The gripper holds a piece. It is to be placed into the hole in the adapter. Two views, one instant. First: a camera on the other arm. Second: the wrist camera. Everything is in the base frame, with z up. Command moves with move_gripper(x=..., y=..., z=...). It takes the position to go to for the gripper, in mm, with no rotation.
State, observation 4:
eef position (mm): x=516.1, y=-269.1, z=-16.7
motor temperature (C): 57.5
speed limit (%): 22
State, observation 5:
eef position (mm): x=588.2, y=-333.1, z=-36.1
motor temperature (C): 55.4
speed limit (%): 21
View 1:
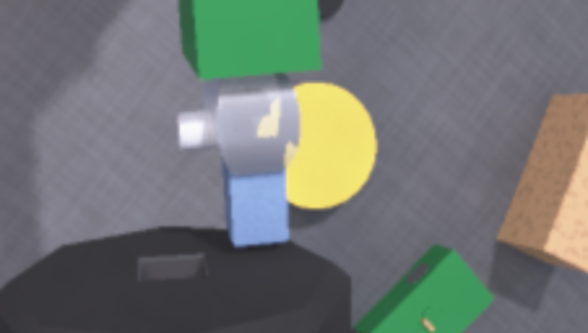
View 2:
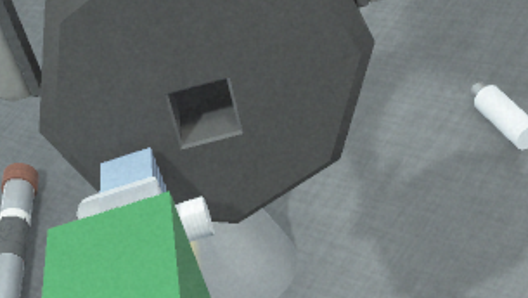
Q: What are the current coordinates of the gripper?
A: x=588.2, y=-333.1, z=-36.1

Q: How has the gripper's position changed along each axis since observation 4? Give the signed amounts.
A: x=72.1, y=-64.0, z=-19.4
